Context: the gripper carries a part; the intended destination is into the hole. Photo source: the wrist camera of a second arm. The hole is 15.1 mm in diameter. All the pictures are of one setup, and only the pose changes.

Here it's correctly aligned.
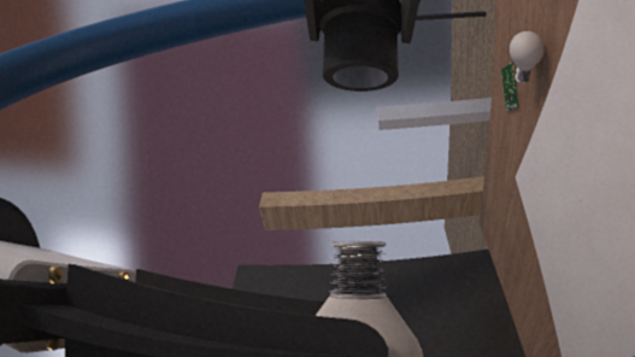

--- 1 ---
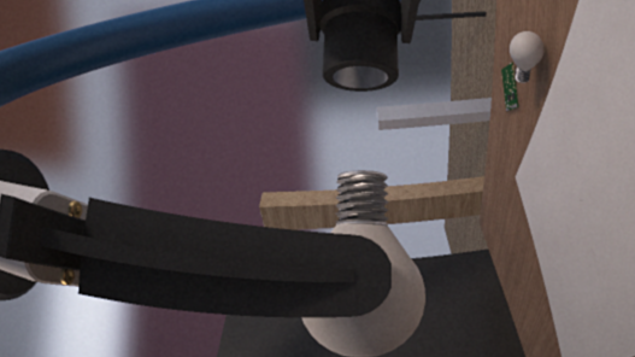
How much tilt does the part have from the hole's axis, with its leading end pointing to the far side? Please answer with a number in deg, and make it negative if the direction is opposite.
2
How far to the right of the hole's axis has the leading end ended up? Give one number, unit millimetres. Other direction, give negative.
0.7

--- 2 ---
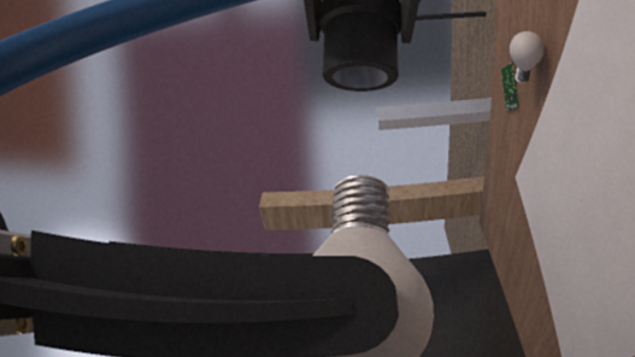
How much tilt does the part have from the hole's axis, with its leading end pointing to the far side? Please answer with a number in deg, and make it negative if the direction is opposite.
21
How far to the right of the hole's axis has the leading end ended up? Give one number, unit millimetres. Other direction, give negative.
0.5

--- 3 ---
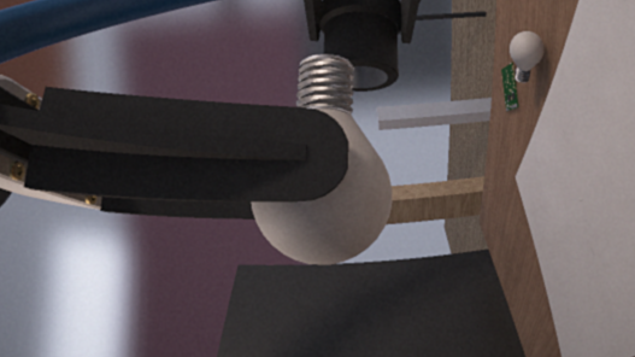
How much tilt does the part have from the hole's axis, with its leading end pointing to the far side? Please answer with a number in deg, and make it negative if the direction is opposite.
0
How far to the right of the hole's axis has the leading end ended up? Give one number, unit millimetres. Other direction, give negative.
-9.0

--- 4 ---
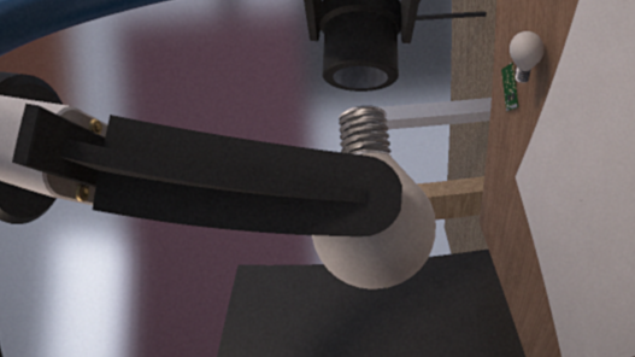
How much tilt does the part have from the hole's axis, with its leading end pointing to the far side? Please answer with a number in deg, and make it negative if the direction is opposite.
5
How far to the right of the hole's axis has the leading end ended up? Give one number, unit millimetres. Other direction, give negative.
0.6

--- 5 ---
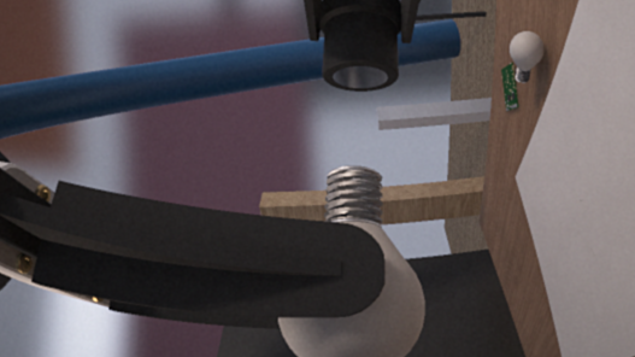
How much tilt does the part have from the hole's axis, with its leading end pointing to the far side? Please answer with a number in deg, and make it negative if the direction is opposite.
13
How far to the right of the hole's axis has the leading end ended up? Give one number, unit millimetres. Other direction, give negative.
-1.2

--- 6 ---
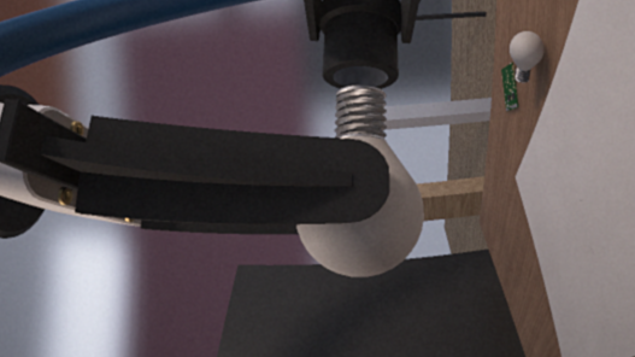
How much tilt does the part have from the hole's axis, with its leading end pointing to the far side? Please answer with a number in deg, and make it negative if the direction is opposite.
0
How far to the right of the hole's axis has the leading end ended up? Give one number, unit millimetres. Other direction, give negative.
0.2

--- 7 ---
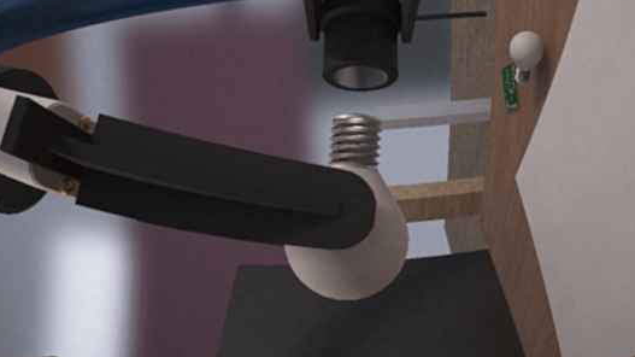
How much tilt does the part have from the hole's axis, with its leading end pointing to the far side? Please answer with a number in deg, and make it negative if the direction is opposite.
-6
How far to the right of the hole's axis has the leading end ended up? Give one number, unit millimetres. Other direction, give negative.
-0.7
